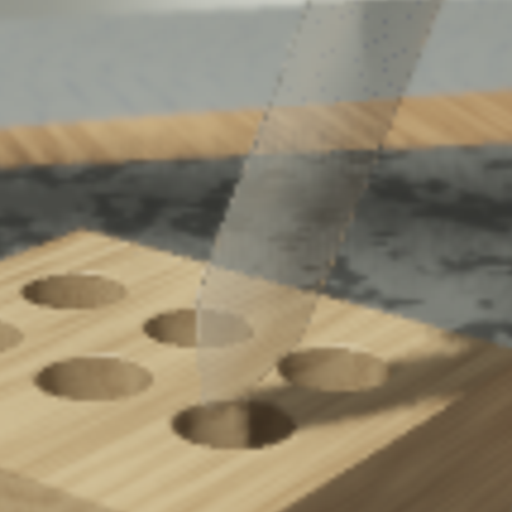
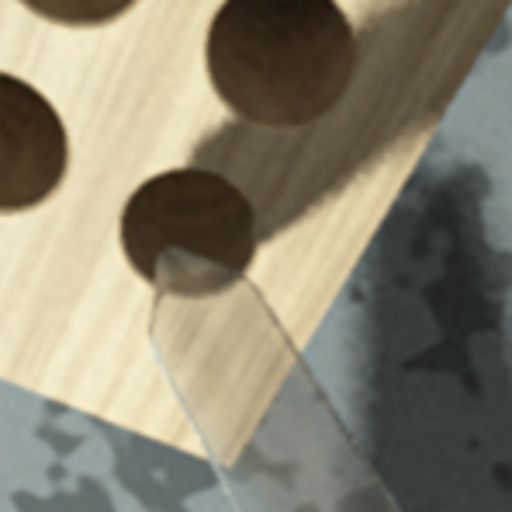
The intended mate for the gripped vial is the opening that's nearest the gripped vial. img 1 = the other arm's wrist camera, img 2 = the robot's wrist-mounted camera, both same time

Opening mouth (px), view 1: (233, 421)
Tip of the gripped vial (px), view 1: (214, 404)
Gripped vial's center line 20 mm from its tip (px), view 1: (305, 174)
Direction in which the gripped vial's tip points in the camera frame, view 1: [-0.34, 0.80, 0.49]
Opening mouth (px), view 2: (190, 235)
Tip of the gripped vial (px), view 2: (171, 261)
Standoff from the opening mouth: 1.8 mm
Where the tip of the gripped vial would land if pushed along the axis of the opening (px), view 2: (171, 247)
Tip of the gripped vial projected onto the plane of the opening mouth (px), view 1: (214, 425)
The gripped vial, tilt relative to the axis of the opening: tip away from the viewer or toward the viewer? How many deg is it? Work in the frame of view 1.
5° away
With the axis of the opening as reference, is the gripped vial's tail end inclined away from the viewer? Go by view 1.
No
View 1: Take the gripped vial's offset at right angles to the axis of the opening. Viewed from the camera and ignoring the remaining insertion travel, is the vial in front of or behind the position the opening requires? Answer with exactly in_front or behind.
in_front
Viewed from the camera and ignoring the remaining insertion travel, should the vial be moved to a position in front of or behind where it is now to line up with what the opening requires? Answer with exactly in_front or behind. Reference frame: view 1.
behind
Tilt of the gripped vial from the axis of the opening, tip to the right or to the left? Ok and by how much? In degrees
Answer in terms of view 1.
18° left
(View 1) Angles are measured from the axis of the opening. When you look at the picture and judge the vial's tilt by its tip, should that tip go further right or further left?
The tip should go further right.
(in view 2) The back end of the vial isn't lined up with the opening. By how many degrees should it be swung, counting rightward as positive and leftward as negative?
-19°
